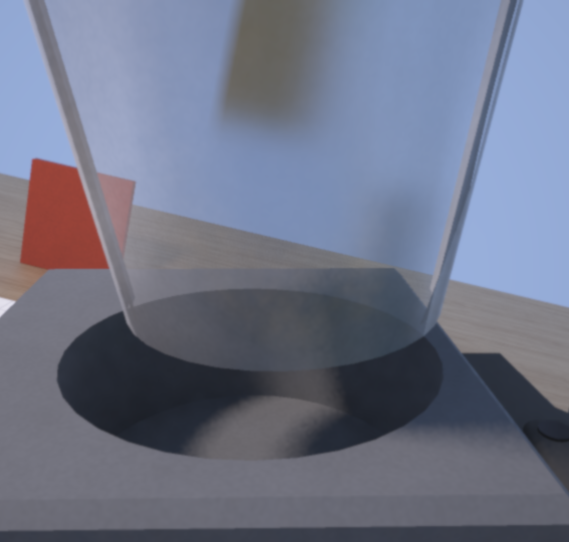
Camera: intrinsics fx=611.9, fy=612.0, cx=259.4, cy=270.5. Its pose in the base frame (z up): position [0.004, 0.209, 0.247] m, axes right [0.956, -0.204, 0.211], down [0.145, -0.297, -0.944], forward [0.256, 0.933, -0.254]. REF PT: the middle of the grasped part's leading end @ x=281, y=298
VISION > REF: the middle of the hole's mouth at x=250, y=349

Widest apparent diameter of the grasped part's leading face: 312 px
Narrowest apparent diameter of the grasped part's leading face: 117 px
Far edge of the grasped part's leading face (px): x=278, y=253
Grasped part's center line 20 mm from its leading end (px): x=278, y=178
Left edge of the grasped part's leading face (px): x=130, y=303
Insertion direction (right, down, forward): [0.00, 0.95, 0.30]
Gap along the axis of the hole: 10 mm
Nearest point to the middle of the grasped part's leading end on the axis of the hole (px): x=250, y=297
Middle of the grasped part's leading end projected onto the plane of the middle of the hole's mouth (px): x=281, y=350
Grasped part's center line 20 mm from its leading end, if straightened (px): x=283, y=177

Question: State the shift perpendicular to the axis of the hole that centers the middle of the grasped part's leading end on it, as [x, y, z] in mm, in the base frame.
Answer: [-4.8, 1.5, -1.1]

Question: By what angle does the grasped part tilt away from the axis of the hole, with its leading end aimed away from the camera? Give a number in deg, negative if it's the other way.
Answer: 1

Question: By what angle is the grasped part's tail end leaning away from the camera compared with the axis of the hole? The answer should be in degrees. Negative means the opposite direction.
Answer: -1

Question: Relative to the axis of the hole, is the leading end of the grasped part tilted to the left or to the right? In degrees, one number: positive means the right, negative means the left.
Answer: 2

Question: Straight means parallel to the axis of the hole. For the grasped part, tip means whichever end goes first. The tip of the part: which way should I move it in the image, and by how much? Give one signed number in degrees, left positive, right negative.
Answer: 2°

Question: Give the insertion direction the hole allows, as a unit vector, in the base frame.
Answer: [0.21, 0.00, -0.98]

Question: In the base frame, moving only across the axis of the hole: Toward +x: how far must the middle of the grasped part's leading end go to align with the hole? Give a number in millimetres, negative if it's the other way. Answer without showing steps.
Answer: -5

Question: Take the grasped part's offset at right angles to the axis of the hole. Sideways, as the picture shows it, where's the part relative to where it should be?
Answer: Too far right

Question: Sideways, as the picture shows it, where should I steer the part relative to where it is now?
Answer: Further left

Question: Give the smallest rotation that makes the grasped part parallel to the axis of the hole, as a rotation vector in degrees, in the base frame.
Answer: [-1, 2, 0]
